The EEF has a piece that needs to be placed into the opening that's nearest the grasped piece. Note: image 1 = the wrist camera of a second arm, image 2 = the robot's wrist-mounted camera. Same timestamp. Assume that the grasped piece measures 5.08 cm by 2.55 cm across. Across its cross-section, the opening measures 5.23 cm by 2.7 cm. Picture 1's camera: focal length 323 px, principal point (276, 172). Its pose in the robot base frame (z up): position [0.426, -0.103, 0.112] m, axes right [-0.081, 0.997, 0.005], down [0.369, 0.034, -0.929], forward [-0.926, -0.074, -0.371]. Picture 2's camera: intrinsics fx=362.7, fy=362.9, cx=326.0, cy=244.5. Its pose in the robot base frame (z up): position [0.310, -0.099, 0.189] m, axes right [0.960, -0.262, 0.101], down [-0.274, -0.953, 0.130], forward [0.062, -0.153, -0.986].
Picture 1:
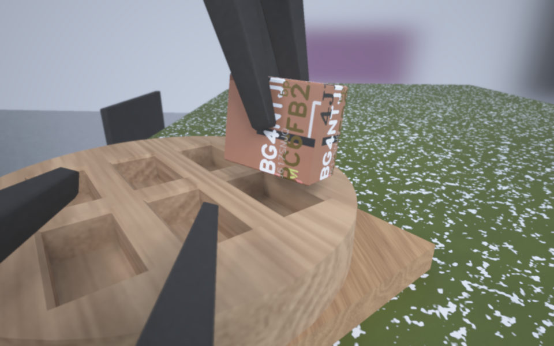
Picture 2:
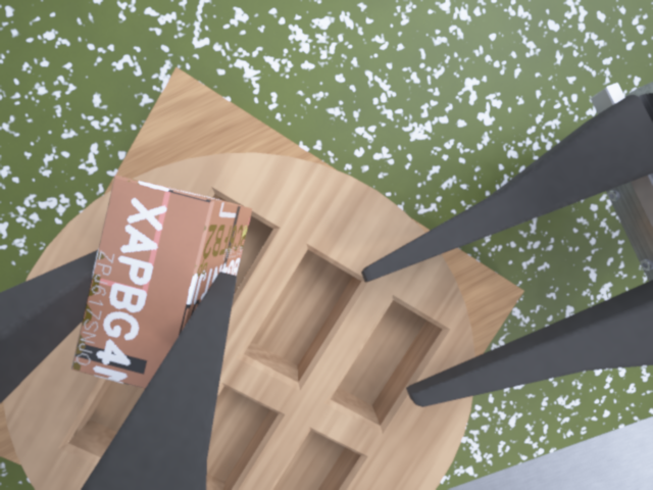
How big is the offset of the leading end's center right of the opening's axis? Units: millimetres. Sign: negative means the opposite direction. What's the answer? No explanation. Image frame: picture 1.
2.5
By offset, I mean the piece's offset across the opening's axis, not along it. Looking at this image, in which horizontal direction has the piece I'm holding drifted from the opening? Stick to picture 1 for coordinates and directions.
To the right.
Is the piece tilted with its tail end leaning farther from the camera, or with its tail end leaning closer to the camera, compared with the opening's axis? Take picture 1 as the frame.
farther
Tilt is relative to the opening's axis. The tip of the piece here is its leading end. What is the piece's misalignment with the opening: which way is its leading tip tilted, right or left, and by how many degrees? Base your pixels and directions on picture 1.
Left, 6.3 degrees
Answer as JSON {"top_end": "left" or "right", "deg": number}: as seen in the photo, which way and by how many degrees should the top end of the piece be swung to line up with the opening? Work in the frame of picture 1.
{"top_end": "left", "deg": 6.3}
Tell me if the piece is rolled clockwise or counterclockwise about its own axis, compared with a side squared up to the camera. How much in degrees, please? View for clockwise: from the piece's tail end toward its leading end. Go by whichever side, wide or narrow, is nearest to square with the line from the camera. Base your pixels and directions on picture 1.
32.6° clockwise
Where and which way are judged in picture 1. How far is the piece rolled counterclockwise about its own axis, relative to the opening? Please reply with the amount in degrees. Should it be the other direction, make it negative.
16.8
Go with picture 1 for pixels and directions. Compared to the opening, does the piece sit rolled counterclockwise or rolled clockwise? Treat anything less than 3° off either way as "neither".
counterclockwise
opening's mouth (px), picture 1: (272, 187)
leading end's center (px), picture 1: (277, 167)
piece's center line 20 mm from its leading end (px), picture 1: (282, 129)
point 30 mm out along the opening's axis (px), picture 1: (272, 131)
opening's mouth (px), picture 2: (210, 267)
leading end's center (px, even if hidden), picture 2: (203, 266)
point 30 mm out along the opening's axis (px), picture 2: (190, 285)
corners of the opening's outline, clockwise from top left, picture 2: (213, 193), (273, 229), (208, 337), (147, 306)
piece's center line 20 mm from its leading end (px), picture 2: (180, 274)
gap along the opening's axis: 11.3 mm
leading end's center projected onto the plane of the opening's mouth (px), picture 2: (209, 261)
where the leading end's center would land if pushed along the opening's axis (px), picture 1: (277, 187)
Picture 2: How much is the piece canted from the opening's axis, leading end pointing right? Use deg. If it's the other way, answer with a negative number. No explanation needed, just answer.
6.7
